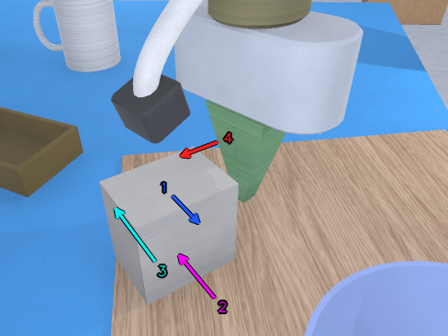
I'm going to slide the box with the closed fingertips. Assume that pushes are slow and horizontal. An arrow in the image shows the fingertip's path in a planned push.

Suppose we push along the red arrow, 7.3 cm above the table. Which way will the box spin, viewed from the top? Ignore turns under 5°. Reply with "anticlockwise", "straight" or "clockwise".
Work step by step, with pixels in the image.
The push goes from (216, 142) to (181, 155).
In the image, it goes mostly left.
The center of mass is at (171, 223). Projected to the push's height, it's at (168, 187).
The push's line passes above the center of mass.
Pushing left, above the center of mass, turns it counterclockwise.
Answer: anticlockwise
